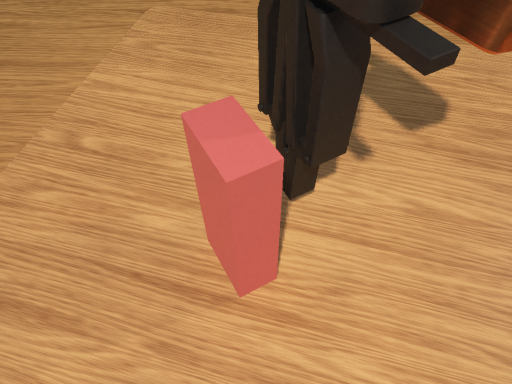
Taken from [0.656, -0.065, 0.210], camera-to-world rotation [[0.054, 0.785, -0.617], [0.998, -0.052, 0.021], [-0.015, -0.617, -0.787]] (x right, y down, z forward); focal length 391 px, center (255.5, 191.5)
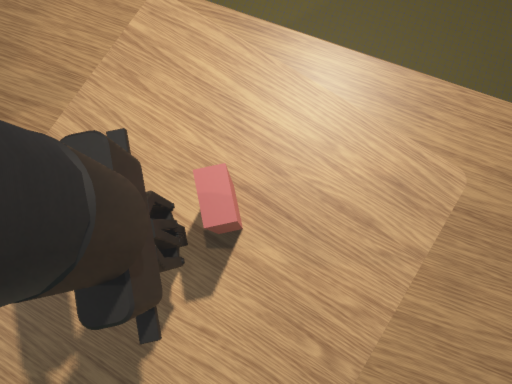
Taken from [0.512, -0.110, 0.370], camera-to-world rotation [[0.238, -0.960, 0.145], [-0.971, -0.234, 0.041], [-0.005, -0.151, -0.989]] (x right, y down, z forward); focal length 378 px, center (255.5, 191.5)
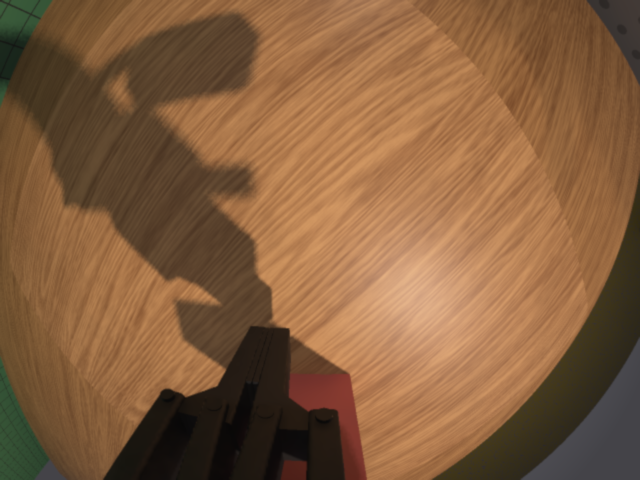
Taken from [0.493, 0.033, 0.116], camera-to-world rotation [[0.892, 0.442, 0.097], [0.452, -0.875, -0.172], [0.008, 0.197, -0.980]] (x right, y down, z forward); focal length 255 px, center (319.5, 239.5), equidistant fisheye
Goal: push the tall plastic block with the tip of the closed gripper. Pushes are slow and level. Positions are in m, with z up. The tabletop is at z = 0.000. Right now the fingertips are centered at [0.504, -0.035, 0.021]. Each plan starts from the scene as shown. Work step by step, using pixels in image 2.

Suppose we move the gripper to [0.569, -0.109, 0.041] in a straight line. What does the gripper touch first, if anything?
Path of the gripper's tip: [176, 238] to [272, 185]
Height above the table: 0.021 m to 0.041 m
After 0.025 m, a finger hits the tall plastic block at [205, 210].
Answer: The tall plastic block

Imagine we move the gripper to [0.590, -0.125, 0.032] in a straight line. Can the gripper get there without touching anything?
Path of the gripper's tip: [176, 238] to [294, 168]
Height above the table: 0.021 m to 0.032 m
After 0.025 m, a finger hits the tall plastic block at [205, 209].
Answer: No
